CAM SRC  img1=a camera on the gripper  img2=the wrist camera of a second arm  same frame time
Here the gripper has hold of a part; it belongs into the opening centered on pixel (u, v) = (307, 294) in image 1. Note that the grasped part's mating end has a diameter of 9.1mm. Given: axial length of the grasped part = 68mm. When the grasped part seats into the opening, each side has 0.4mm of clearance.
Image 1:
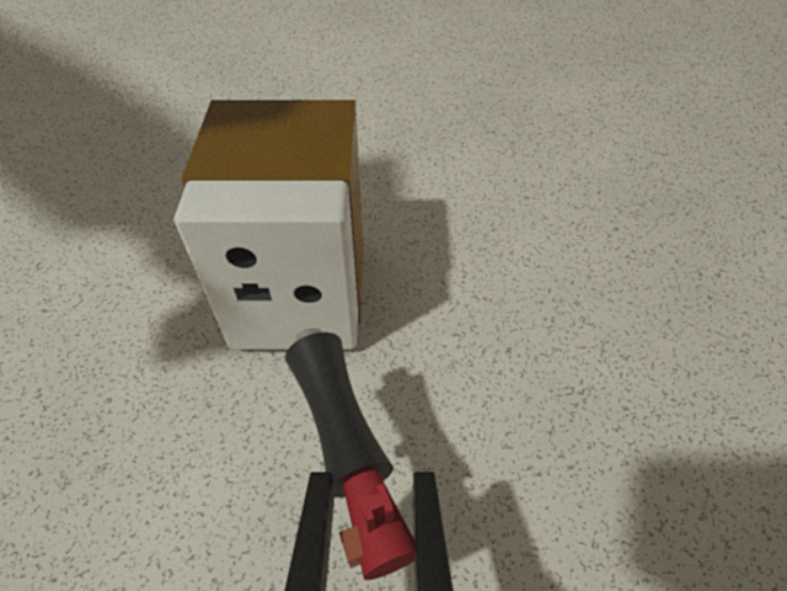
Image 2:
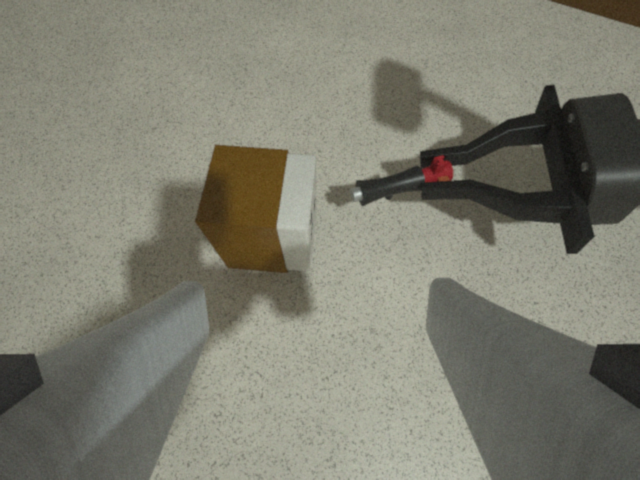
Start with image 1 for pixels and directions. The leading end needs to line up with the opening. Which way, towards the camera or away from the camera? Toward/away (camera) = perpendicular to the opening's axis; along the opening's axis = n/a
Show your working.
Image 1: leading end at (308, 337), opening at (307, 294)
Image 2: leading end at (352, 195), opening at (314, 204)
Let g be the gap along the axis, d the offset away from image 1's camera, and s the offset to the right in image 1
s ≈ 1.9 mm
In image 1 it looks 12.8 mm out along the axis: 0.78 g + 0.62 d = 12.8
In image 2 it looks 23.9 mm out along the axis: 1.0 g + 0.04 d + 0.04 s = 23.9
Solving: g = 24.2 mm, d = -9.8 mm
Final answer: Away
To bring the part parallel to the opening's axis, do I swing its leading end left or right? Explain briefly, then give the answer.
Leading end at (308, 337)
50 mm back along its center line: (365, 491)
If it were straight, that would be at (289, 506)
The difference has a component of 73.6 px right
At about 4.06 px/mm, that's 73.6 / 4.06 = 18.1 mm
Its tail end leans asin(18.1 / 50) = 21° that way, so its leading end points left
Final answer: Right
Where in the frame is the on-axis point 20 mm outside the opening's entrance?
(301, 342)
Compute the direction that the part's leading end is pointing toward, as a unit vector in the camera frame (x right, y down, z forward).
[-0.37, -0.73, 0.57]
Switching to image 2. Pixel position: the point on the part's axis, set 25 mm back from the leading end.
(387, 186)
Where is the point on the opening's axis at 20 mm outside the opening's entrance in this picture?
(344, 207)
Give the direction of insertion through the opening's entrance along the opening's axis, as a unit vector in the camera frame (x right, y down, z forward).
[-1.00, -0.08, 0.03]
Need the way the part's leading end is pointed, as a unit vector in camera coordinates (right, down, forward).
[-0.96, 0.26, -0.12]
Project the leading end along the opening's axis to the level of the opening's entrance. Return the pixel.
(314, 192)
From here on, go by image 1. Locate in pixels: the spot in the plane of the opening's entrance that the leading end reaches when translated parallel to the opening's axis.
(315, 276)
